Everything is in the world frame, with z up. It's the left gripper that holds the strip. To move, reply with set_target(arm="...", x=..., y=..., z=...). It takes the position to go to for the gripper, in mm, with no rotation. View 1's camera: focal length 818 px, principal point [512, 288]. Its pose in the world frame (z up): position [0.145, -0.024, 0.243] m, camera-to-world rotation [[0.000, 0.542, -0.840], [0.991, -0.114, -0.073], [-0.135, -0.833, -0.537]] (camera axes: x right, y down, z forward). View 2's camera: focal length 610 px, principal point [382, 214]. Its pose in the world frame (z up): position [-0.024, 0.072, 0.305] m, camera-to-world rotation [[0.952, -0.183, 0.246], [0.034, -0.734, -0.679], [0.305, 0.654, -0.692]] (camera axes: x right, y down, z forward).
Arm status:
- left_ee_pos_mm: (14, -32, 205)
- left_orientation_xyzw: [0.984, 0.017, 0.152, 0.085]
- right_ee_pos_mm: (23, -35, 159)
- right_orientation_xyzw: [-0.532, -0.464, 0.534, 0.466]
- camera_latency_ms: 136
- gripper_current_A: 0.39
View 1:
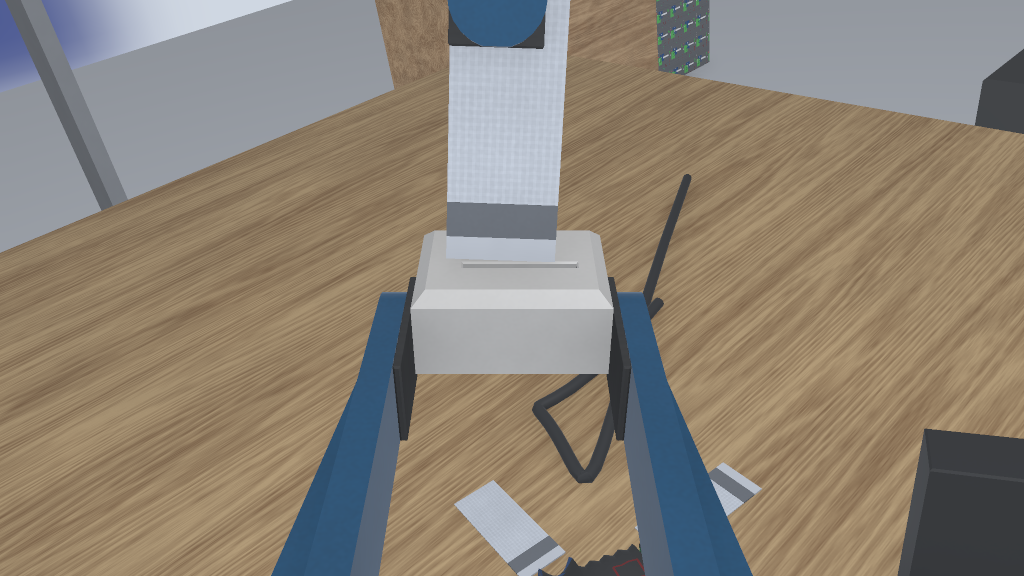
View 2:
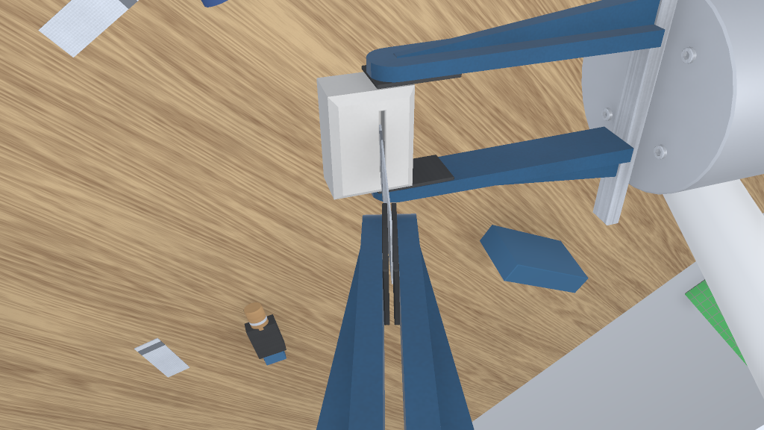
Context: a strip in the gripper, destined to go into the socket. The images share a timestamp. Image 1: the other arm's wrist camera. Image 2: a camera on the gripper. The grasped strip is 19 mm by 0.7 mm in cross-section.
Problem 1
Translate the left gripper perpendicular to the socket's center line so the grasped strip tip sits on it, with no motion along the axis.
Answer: set_target(arm="left", x=15, y=-29, z=205)

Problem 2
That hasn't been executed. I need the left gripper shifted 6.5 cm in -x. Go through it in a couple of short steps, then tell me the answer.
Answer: Now at (14, -32, 205)
Move by (-65, 0, 0)
x: 14 - 65 = -51
y: -32 + 0 = -32
z: 205 + 0 = 205
Final answer: set_target(arm="left", x=-51, y=-32, z=205)
